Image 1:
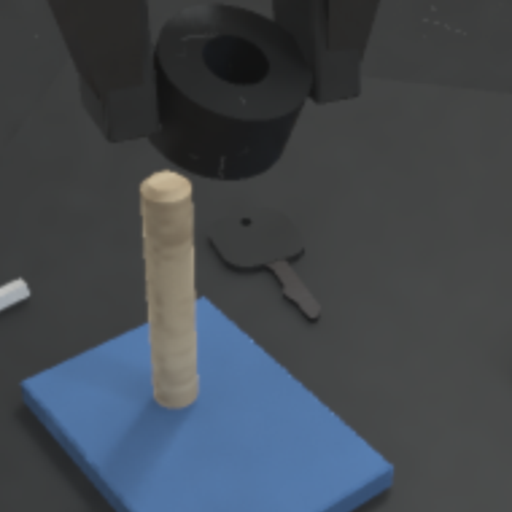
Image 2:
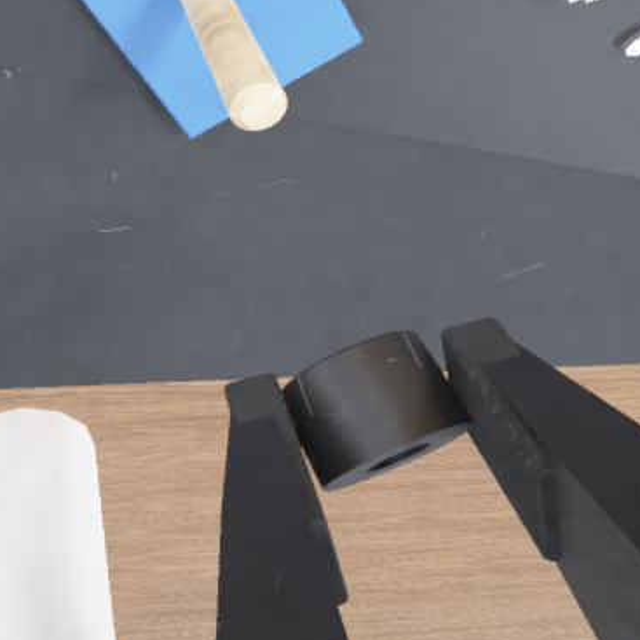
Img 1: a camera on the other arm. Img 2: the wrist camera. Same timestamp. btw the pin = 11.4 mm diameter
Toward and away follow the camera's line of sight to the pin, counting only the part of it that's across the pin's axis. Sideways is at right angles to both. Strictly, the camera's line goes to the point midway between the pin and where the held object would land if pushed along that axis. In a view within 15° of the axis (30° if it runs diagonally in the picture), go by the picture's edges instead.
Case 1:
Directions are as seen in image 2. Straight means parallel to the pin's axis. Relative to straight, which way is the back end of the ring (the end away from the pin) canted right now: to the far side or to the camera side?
Far side
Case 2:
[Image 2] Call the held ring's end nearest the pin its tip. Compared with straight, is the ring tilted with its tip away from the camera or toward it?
It's tilted with its tip toward the camera.
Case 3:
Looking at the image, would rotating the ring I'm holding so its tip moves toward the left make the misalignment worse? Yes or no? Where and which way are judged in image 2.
Yes
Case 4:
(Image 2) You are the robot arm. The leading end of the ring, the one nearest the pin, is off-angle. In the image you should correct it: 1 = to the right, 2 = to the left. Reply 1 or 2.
1
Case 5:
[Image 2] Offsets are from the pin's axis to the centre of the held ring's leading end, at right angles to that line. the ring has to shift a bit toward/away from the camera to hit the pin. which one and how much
toward, 34.2 mm
